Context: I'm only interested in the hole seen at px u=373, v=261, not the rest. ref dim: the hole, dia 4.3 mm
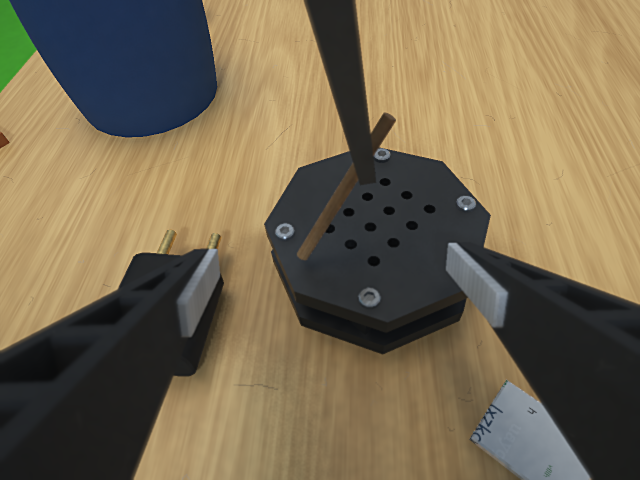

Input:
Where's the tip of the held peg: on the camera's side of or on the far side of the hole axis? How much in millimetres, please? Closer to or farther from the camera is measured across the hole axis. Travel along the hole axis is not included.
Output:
0.0 mm
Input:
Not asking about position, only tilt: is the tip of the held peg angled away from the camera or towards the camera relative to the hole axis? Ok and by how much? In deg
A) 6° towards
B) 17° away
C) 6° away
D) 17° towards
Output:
D
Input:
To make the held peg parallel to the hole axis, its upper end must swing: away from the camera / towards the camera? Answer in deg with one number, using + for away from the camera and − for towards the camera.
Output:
-17
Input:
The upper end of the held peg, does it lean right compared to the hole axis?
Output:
Yes
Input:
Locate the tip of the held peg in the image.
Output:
[302, 256]
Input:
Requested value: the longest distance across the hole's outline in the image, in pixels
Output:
13 px
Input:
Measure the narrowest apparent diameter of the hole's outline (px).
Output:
10 px
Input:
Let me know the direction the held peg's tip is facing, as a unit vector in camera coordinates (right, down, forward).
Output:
[-0.46, 0.72, 0.52]
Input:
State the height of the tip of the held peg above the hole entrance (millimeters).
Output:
4.2 mm
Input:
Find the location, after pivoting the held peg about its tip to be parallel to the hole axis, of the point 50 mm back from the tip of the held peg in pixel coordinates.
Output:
[284, 136]
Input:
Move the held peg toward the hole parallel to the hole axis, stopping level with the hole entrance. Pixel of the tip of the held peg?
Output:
[303, 263]
